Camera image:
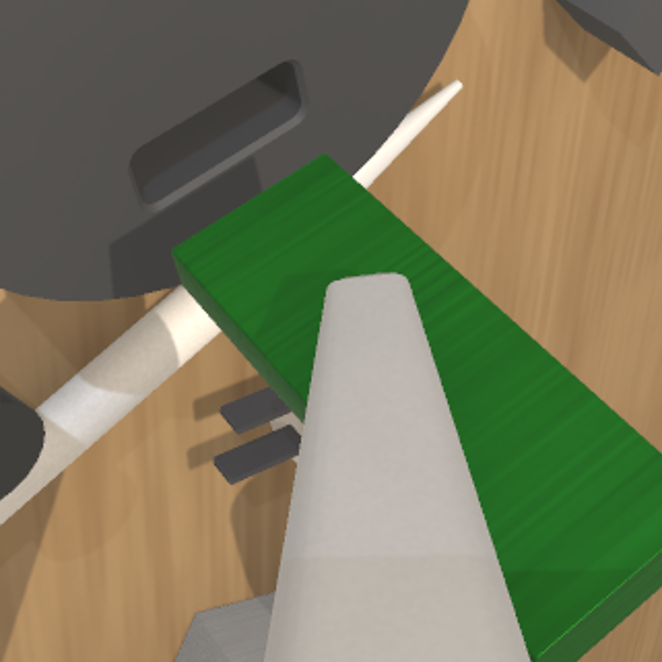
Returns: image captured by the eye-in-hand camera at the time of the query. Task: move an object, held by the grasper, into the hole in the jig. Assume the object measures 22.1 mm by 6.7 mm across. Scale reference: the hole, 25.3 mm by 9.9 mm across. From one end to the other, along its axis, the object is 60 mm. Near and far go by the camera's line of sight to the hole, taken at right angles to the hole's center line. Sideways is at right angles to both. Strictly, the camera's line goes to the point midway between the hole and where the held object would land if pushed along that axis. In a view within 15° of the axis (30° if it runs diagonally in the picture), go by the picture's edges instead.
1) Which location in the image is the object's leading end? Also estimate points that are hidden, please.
[255, 218]

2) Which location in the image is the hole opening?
[222, 135]

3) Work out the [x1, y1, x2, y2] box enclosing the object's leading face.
[170, 151, 333, 287]

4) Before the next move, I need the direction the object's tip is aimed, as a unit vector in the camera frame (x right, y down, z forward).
[-0.57, -0.45, 0.68]

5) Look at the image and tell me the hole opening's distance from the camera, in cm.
17.7 cm

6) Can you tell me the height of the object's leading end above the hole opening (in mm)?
16.4 mm

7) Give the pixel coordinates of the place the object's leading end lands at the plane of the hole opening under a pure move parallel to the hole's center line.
[182, 147]

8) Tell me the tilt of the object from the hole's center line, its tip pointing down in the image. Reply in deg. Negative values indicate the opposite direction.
-1

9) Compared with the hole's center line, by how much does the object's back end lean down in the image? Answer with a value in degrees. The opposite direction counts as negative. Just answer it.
1

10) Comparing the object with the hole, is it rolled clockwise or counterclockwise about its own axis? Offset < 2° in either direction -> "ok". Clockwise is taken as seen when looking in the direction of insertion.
ok

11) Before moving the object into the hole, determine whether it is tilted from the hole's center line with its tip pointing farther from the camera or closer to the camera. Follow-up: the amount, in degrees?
closer, 1°

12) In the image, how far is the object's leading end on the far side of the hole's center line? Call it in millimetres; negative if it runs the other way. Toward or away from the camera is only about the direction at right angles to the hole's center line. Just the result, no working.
-3.8

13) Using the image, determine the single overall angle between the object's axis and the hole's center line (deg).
1°
